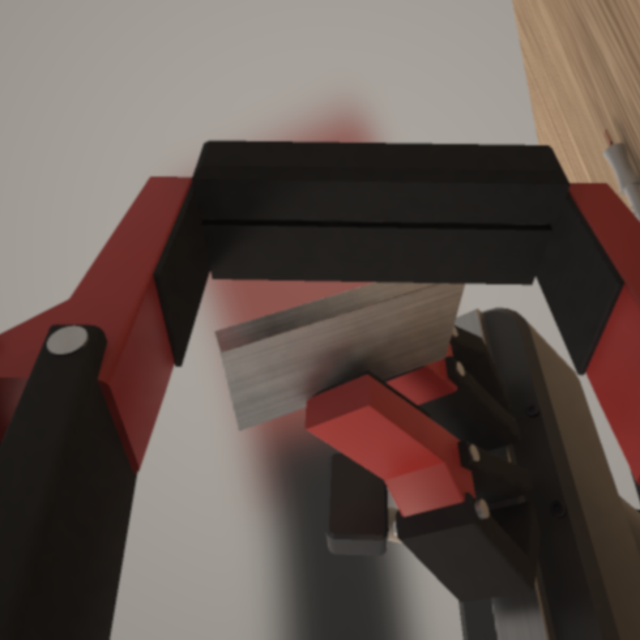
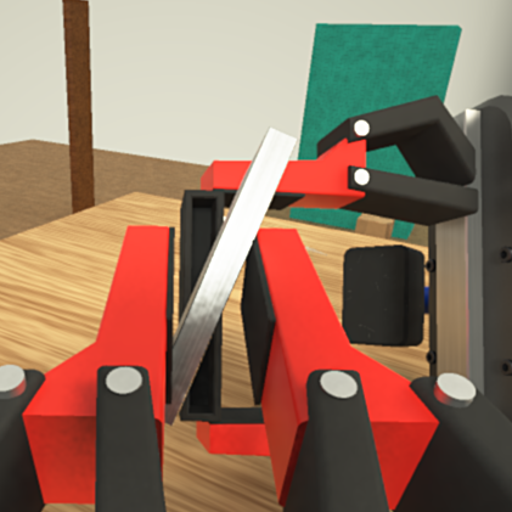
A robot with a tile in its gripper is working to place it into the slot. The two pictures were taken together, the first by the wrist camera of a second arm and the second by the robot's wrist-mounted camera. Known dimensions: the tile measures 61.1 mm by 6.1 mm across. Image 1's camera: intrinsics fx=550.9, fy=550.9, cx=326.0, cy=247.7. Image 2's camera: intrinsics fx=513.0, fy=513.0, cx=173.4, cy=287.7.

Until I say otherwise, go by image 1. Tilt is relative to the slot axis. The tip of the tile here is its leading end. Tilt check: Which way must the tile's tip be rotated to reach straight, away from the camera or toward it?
The tip must be rotated 2° away from the camera.

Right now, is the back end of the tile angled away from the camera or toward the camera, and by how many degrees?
Away from the camera, 2 degrees

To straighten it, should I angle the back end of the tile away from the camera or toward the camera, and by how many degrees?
Toward the camera, 2 degrees

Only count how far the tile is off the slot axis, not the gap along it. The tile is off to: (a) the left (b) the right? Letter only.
a

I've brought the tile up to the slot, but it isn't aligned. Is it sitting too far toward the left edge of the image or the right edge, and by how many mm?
The left edge, 5 mm

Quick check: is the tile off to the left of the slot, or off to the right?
It's off to the left.

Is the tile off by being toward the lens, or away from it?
Toward the lens, 1 mm.

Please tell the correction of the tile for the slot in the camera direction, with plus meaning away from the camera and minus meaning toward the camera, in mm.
+1 mm
